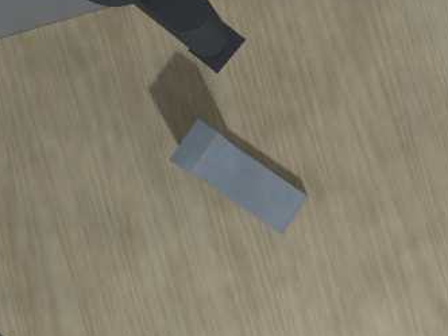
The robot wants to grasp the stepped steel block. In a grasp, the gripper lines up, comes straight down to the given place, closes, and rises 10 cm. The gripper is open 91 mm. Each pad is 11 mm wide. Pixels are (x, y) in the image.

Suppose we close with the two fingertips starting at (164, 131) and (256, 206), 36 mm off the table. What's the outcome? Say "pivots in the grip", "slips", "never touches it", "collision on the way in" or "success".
success
